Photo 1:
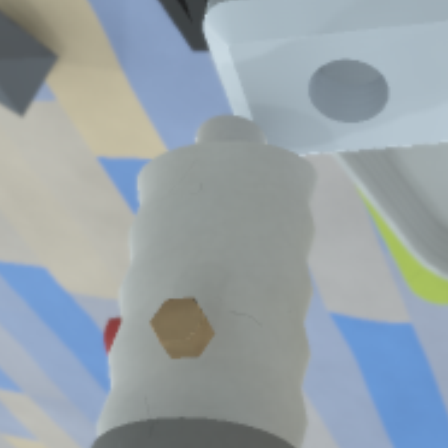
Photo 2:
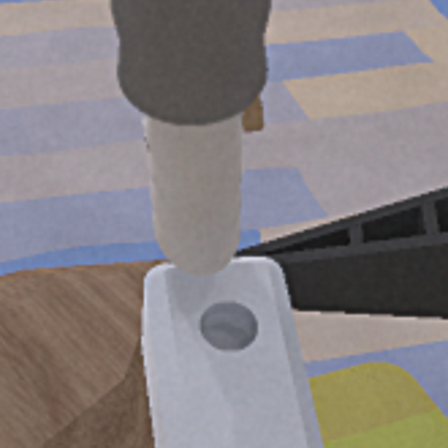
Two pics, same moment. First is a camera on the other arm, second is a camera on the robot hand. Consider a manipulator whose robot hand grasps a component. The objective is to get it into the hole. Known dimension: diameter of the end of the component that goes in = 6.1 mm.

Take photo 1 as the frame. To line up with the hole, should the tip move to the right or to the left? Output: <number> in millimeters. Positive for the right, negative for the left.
9.5

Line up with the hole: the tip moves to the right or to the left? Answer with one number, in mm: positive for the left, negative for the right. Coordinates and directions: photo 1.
-9.5

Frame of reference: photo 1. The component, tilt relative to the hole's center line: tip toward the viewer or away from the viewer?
toward

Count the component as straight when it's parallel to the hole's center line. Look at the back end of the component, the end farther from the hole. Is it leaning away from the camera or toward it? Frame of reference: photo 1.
Away

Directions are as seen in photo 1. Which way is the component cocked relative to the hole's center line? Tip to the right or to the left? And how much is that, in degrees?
left, 2°

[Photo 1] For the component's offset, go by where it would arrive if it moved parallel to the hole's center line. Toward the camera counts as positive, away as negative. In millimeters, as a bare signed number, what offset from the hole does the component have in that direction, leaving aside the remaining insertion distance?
-5.6

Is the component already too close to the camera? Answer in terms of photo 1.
No
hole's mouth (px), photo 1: [348, 92]
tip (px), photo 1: [231, 137]
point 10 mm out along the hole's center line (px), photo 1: [342, 176]
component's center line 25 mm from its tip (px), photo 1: [206, 392]
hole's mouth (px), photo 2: [228, 326]
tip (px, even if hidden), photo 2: [197, 245]
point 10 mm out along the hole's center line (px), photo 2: [237, 277]
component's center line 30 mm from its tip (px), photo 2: [192, 72]
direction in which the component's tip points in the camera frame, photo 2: [0.02, 0.57, 0.82]
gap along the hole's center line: 1.7 mm
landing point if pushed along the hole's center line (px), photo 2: [196, 253]
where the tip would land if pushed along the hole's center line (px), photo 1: [234, 124]

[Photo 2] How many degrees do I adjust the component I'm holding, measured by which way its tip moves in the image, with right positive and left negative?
-4°

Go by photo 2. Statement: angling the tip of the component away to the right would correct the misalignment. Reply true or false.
false
